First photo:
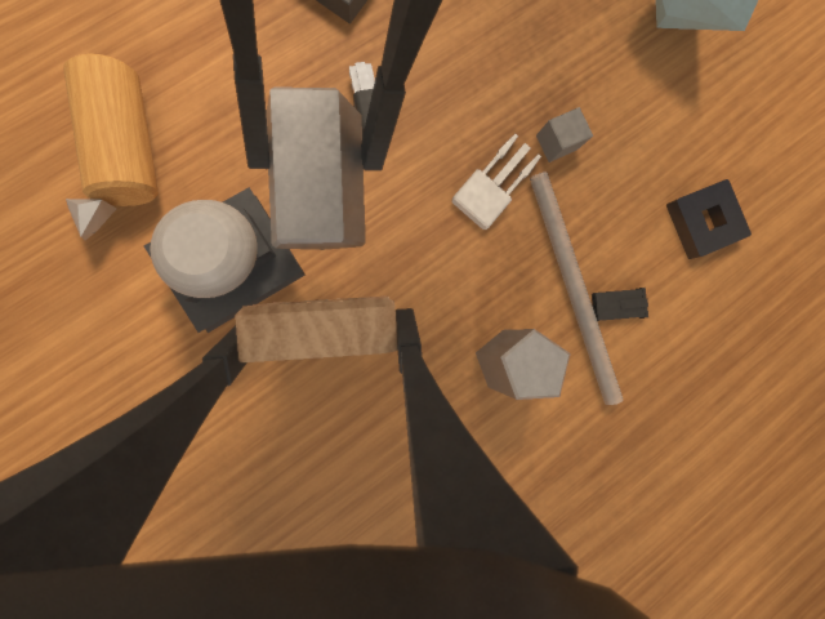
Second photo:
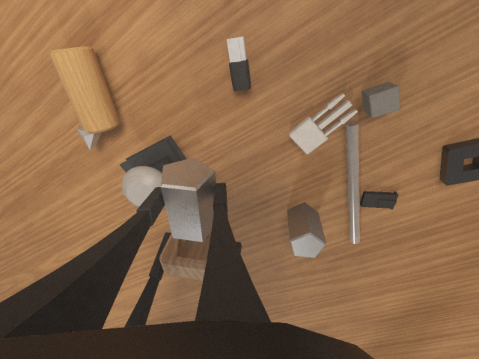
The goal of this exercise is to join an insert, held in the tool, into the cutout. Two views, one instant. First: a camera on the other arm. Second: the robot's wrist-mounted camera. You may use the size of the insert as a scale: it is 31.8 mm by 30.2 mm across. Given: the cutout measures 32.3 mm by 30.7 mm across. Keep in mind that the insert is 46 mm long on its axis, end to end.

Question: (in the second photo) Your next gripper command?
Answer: It's lined up and straight, so push it straight in.
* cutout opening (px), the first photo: [321, 300]
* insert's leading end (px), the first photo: [317, 246]
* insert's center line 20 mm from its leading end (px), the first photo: [314, 184]
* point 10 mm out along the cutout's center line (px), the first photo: [319, 270]
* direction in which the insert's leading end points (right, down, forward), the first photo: [0.03, 1.00, 0.07]
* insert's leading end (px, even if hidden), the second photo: [193, 225]
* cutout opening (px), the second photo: [197, 242]
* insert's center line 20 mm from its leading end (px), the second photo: [190, 204]
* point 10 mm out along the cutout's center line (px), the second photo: [195, 233]
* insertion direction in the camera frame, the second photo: [0.01, 0.79, 0.61]
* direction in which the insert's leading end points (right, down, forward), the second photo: [-0.02, 0.78, 0.62]
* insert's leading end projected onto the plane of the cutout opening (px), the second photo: [197, 242]
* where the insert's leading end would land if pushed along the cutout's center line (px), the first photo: [320, 300]
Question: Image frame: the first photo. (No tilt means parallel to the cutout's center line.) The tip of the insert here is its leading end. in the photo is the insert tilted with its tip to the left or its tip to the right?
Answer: left
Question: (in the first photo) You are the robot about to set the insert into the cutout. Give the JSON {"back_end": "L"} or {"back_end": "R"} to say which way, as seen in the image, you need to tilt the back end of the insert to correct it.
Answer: {"back_end": "L"}
